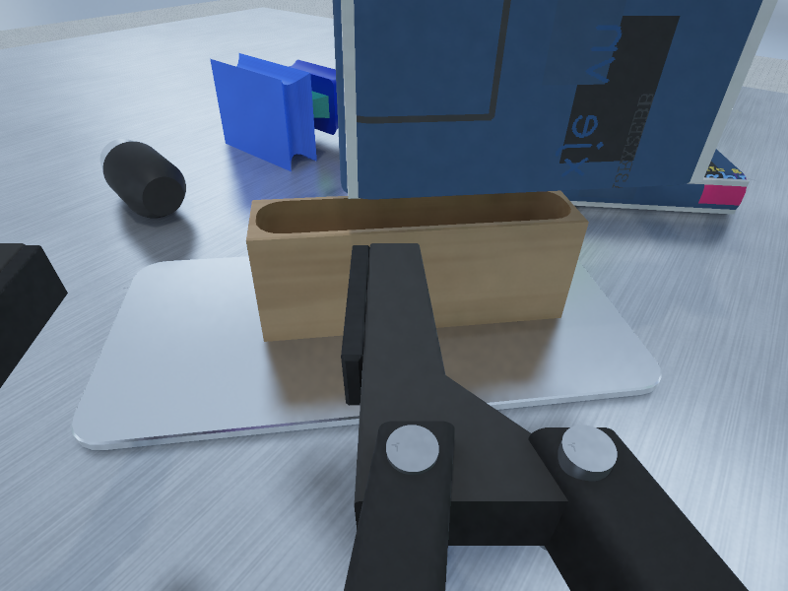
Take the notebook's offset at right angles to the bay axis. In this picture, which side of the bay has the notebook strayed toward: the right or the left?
It has strayed toward the right.

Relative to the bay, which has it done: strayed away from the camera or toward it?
toward
